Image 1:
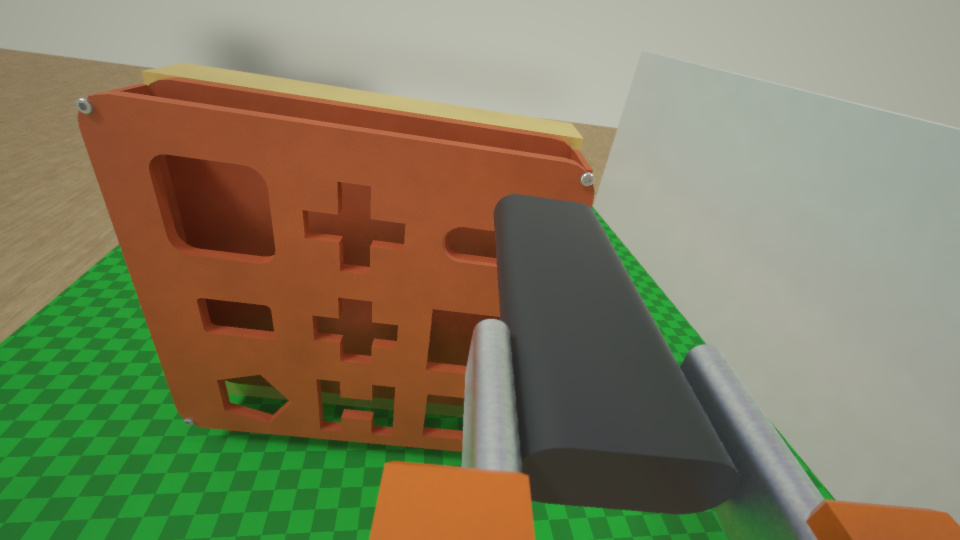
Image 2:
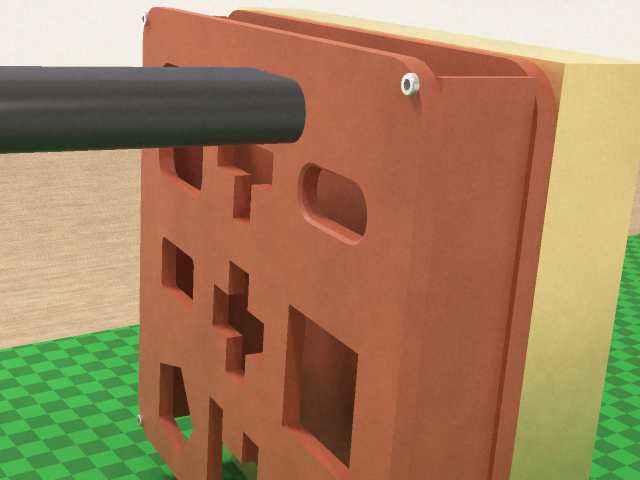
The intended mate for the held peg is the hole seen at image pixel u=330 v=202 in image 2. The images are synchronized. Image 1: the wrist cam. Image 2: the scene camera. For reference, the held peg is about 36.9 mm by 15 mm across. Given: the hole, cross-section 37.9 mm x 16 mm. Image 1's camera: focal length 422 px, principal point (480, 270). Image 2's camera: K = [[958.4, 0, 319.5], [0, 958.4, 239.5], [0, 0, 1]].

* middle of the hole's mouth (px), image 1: (486, 248)
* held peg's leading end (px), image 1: (544, 218)
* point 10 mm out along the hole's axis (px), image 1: (487, 259)
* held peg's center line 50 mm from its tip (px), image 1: (570, 301)
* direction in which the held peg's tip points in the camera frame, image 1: [0.00, -0.53, 0.85]
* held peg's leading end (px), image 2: (270, 103)
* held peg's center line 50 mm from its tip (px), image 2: (65, 106)
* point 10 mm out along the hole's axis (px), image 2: (298, 204)
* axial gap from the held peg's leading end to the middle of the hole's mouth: 28.0 mm
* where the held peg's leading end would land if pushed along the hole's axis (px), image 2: (367, 102)
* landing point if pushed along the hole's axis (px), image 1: (535, 189)
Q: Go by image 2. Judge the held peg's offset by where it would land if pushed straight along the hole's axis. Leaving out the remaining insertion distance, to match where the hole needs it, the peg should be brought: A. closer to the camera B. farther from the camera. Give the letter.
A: B
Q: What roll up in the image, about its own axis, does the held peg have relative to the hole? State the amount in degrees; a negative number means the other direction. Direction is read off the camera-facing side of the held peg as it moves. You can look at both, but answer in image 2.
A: 0.0
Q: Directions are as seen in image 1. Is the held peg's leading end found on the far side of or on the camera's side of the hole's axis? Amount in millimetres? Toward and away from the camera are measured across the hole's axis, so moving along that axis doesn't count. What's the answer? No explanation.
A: camera's side, 24.3 mm
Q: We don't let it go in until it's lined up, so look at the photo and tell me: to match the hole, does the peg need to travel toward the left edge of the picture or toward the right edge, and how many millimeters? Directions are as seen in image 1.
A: Toward the left edge, 24.4 mm
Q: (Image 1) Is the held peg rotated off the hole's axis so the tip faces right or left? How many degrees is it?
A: 0.0°
